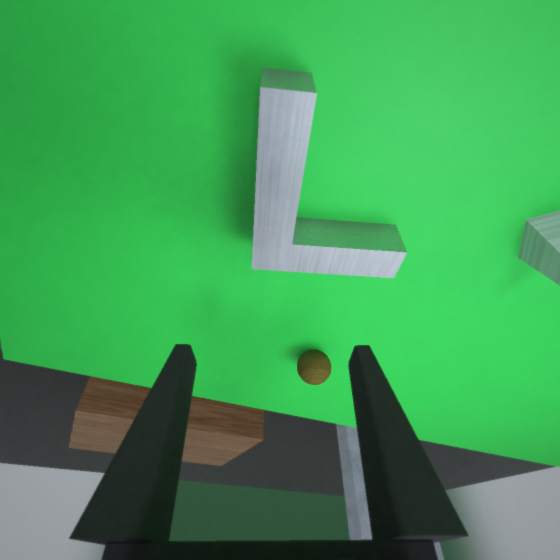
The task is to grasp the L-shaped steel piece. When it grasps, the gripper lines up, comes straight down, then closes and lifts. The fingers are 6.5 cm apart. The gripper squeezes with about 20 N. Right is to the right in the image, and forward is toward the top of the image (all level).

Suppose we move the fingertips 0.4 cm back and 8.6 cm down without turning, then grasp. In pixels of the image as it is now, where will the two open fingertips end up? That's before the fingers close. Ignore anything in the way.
[220, 229] and [328, 230]

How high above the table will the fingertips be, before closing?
1.7 cm

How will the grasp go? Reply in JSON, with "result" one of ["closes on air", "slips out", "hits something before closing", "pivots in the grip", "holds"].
{"result": "hits something before closing"}

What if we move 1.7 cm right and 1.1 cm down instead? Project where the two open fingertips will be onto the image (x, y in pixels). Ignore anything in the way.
[236, 331] and [385, 332]

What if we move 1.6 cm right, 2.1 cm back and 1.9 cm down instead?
[241, 340] and [370, 341]
